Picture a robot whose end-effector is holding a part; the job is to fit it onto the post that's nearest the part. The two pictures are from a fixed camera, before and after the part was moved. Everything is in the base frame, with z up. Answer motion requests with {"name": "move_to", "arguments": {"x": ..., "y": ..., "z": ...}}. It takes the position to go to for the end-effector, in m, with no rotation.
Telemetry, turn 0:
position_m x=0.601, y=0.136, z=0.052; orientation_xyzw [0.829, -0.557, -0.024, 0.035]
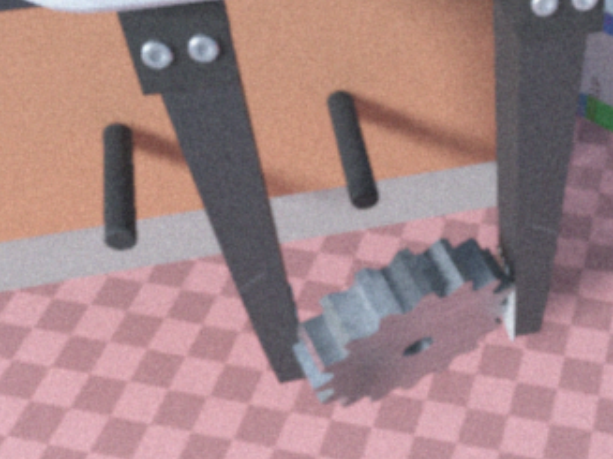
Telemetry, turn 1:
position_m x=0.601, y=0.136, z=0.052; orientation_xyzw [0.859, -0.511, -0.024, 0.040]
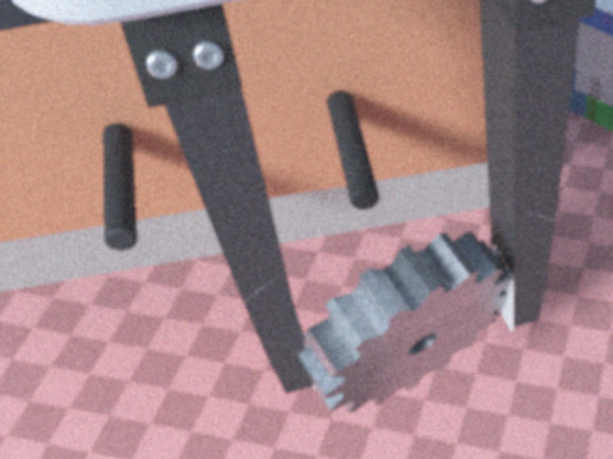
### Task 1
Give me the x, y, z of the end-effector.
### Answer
x=0.601, y=0.136, z=0.052
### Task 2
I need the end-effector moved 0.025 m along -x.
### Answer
{"name": "move_to", "arguments": {"x": 0.576, "y": 0.136, "z": 0.052}}
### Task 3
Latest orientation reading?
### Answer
[0.859, -0.511, -0.024, 0.040]
